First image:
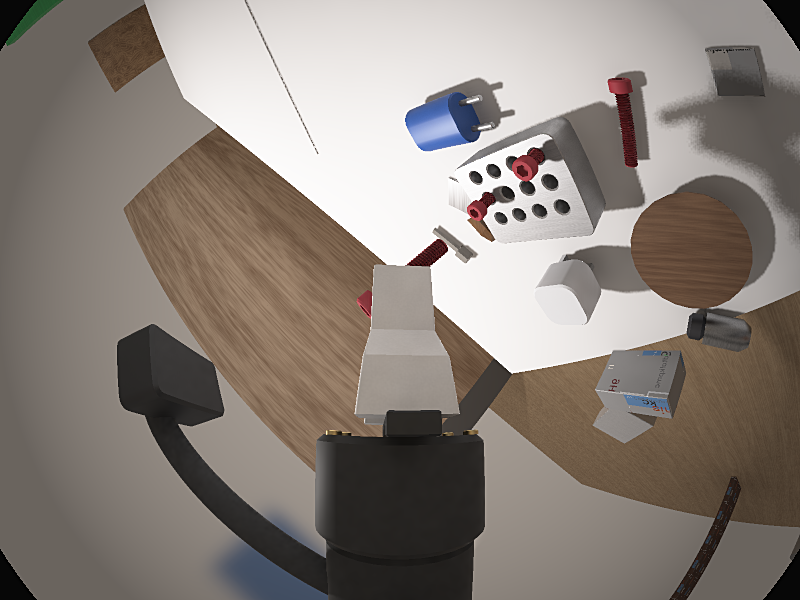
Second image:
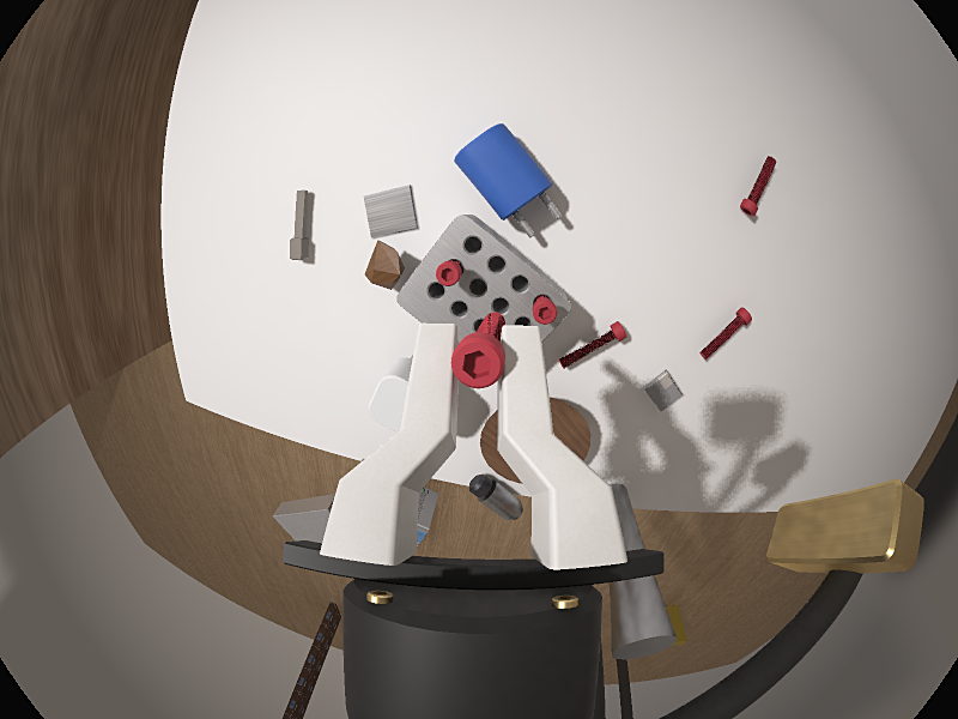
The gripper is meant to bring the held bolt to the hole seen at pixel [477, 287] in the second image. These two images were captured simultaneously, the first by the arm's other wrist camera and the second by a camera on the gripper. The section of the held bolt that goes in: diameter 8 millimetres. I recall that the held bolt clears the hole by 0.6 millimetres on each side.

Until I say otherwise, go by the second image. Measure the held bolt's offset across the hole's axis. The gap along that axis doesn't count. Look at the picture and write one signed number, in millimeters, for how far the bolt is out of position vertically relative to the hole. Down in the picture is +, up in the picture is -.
-2.3 mm
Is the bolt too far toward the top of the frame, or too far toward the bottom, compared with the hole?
Too far toward the top
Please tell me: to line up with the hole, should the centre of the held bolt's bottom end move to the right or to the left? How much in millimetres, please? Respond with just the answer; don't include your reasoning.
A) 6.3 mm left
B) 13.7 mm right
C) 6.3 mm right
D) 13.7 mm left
D
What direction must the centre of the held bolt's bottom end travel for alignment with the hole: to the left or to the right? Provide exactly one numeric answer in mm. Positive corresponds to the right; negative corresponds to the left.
-13.7
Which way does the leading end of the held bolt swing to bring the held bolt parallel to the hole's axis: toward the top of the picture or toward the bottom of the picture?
Up
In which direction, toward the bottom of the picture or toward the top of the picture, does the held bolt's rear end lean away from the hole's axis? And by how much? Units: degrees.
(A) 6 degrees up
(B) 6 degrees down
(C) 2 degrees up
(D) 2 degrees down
A
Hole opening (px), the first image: (507, 193)
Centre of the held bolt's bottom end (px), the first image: (442, 245)
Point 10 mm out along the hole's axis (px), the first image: (499, 201)
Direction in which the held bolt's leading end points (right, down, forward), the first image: [0.73, -0.64, 0.24]
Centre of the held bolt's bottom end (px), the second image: (494, 322)
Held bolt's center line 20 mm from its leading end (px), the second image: (488, 336)
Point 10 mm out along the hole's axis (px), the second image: (475, 291)
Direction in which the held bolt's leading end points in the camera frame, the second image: [0.13, -0.31, 0.94]
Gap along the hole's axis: 68.9 mm
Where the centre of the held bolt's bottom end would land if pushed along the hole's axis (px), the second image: (502, 284)
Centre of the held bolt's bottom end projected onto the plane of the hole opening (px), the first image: (509, 175)
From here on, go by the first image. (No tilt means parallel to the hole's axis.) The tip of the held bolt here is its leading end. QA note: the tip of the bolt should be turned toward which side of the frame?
Left
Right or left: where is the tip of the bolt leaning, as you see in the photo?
right
